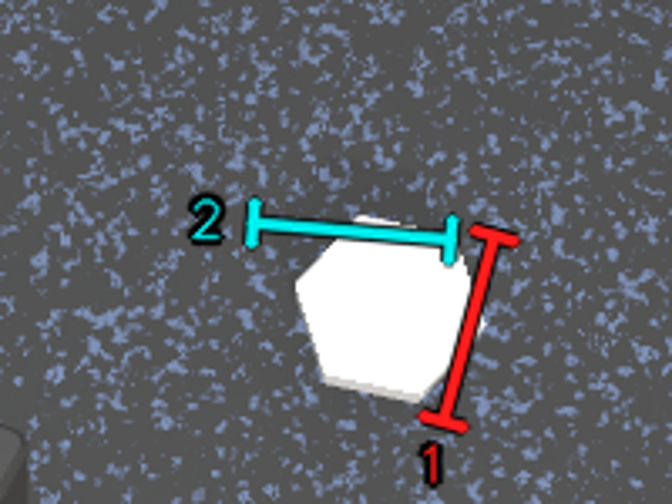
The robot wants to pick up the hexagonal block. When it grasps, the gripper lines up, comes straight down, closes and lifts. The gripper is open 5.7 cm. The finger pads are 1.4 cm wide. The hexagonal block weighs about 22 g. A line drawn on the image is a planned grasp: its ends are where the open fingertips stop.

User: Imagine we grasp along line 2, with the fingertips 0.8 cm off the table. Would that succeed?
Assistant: No
